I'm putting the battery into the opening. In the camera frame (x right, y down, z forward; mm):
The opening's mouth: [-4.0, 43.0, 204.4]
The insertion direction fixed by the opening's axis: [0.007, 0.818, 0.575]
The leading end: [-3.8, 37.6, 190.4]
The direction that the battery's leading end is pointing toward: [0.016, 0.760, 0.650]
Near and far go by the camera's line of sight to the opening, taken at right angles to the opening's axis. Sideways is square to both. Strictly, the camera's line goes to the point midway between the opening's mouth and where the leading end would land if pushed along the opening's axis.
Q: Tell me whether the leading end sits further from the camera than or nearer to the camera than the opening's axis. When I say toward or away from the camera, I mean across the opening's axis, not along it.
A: nearer

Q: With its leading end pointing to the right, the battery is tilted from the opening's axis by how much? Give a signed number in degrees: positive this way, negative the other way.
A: +1

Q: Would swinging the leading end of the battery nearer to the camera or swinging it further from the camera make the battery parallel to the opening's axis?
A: nearer
